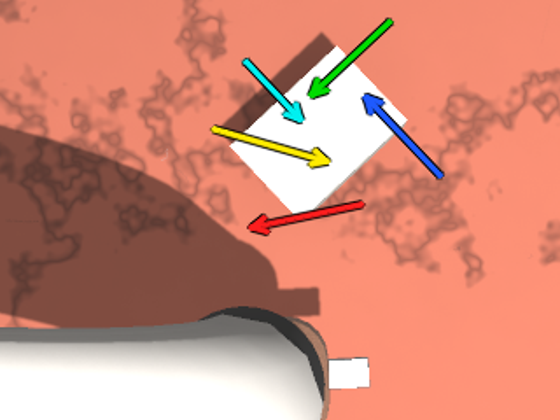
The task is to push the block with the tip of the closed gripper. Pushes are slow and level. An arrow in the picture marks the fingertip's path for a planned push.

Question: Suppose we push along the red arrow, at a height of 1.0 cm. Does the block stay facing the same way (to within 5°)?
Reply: No.
